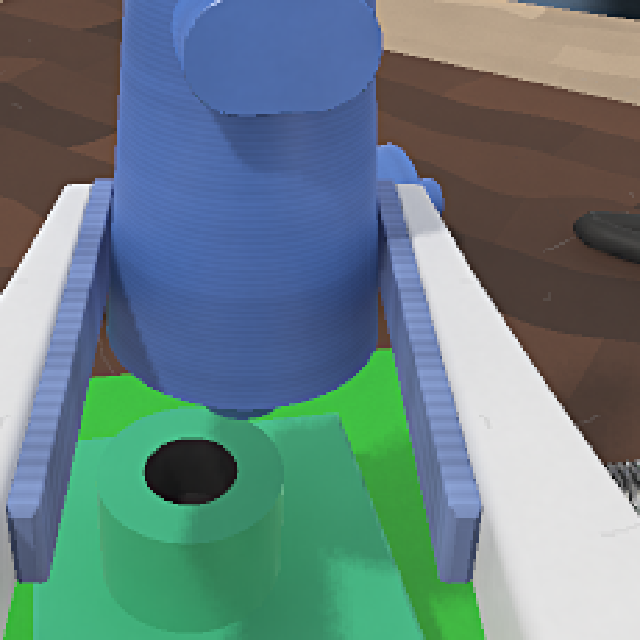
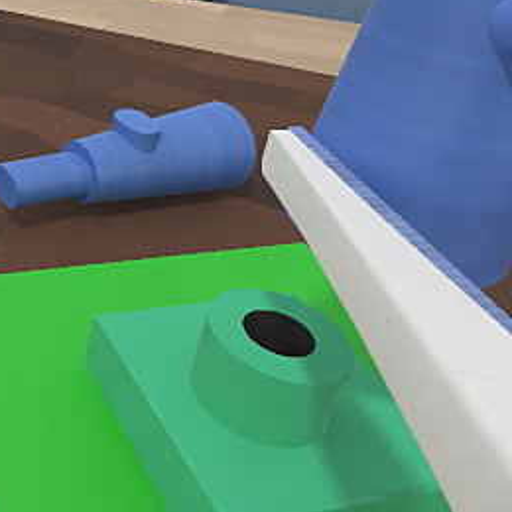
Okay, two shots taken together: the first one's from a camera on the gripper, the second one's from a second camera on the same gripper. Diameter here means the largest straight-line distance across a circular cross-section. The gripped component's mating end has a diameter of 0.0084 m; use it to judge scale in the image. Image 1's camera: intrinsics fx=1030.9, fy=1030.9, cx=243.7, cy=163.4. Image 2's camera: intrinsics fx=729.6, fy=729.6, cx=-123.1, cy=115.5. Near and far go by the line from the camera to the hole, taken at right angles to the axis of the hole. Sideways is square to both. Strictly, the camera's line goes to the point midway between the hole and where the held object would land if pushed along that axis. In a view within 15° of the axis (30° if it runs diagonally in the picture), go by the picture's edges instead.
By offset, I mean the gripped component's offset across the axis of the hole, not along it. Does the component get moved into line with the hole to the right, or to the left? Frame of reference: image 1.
left
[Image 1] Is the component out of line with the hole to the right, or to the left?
right
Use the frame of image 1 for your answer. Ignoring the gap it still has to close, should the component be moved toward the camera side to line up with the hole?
No
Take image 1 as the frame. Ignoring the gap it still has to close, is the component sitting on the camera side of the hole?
Yes
